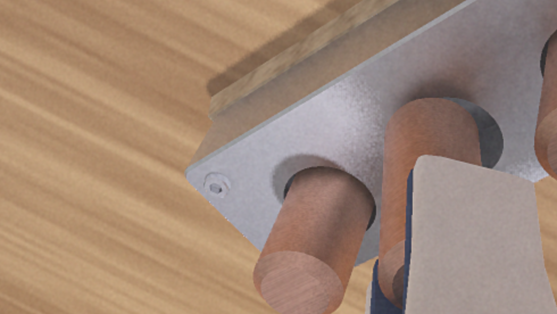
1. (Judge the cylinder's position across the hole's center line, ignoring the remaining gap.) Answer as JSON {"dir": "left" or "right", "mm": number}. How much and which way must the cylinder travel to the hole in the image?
{"dir": "right", "mm": 3.8}

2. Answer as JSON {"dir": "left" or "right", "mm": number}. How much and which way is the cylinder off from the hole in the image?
{"dir": "left", "mm": 3.8}

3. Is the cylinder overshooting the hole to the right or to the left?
left

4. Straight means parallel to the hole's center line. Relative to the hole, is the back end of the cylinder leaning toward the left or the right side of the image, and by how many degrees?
Toward the right side, 10 degrees

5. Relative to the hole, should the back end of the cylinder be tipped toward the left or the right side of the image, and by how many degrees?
Toward the left side, 10 degrees

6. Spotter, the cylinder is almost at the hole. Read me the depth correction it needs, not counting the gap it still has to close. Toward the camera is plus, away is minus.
-1.7 mm

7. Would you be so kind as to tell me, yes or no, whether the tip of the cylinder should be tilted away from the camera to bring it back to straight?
No

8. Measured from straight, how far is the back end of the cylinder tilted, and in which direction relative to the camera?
4°, toward the camera

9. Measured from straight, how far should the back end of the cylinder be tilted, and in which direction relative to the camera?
4°, away from the camera
